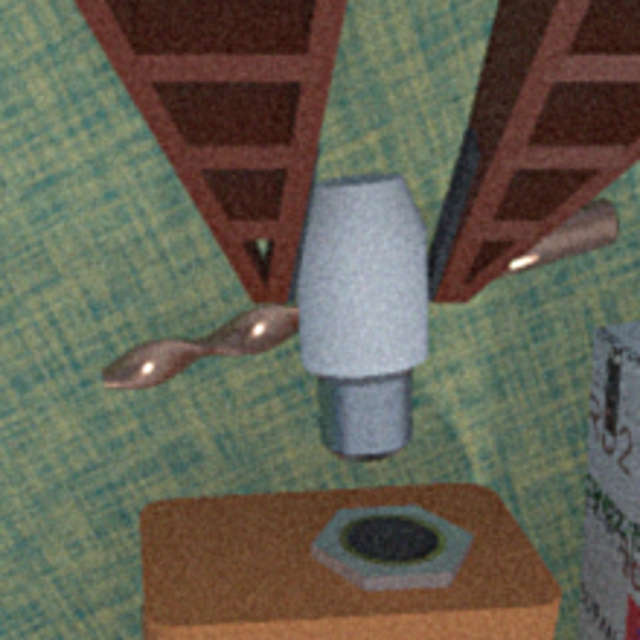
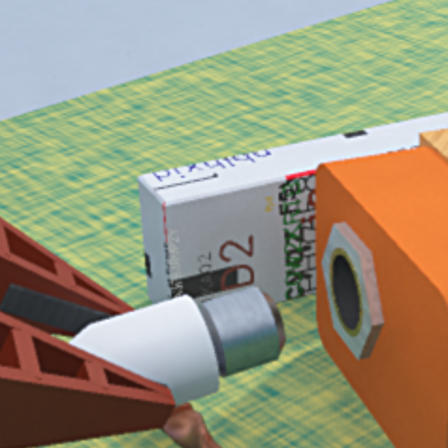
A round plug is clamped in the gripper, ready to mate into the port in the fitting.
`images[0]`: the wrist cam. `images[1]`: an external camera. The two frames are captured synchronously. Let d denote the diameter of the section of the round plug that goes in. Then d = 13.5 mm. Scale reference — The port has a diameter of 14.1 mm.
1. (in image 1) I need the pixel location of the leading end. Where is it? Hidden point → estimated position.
(366, 450)
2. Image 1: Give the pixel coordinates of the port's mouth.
(392, 539)
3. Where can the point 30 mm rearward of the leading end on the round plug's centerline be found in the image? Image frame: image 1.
(360, 243)
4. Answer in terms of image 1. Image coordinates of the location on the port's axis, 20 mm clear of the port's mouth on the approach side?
(401, 419)
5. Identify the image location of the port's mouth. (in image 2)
(345, 292)
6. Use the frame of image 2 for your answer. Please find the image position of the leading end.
(274, 320)
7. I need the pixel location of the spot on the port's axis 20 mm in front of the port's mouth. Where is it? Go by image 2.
(241, 312)
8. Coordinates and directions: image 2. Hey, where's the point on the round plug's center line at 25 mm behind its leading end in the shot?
(140, 363)
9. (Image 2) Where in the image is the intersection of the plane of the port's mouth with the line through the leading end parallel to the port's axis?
(355, 304)
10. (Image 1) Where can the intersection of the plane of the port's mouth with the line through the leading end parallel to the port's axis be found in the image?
(361, 541)
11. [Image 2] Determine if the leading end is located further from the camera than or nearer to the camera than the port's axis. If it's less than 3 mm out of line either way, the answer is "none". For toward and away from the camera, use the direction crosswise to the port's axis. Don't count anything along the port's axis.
nearer
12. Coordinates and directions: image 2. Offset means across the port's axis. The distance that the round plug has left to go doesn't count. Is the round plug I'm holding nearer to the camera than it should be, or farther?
It's nearer than it should be.
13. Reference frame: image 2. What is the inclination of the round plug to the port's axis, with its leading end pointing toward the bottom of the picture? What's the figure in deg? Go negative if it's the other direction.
-6
